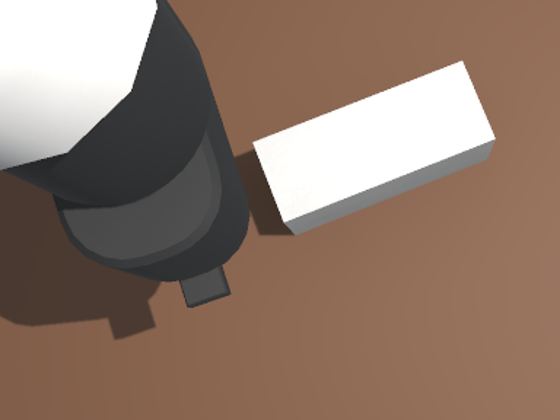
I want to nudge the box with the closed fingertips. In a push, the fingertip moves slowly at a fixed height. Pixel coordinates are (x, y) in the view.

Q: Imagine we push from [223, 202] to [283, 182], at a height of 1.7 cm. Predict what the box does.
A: It slides along with almost no turn.
